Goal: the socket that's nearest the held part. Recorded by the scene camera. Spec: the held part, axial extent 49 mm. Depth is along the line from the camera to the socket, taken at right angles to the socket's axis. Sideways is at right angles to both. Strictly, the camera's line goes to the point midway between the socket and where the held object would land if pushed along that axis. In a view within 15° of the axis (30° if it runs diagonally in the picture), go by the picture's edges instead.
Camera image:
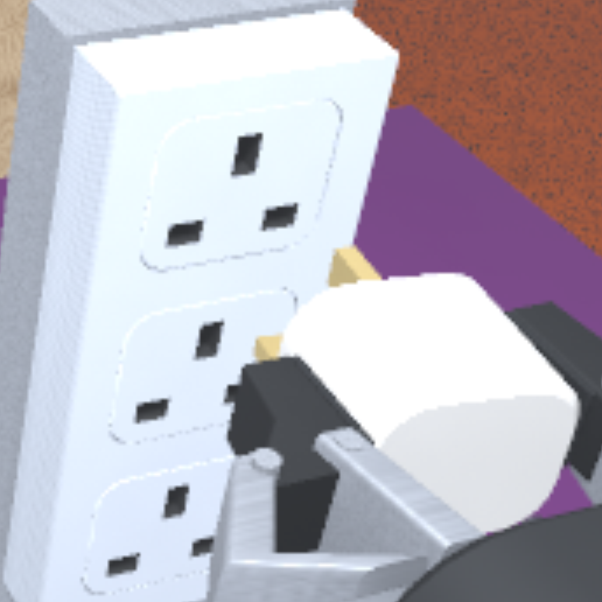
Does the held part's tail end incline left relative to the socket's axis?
Yes

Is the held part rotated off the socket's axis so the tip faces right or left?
Right

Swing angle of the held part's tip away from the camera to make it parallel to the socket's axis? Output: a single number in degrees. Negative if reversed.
-5

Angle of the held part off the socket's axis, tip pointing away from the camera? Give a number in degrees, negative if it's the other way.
5

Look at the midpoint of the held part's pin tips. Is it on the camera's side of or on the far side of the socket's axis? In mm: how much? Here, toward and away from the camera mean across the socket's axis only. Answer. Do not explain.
Far side, 4.2 mm
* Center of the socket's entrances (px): [240, 186]
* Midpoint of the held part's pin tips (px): [331, 296]
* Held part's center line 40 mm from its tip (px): [438, 433]
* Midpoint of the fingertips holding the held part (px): [391, 369]
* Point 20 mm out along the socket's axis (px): [293, 241]
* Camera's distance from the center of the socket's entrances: 36.6 cm
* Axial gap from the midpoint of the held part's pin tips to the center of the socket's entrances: 32.4 mm
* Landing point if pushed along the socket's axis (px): [243, 203]
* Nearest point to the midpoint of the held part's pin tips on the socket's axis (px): [329, 278]
